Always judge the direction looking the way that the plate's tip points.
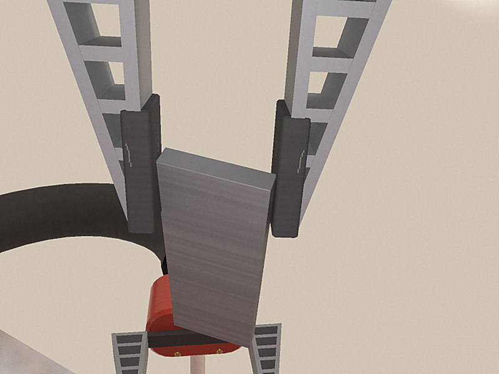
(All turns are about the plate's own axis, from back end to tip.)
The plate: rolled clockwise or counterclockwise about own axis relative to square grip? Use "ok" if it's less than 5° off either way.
clockwise

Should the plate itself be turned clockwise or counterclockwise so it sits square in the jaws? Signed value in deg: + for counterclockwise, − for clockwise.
17
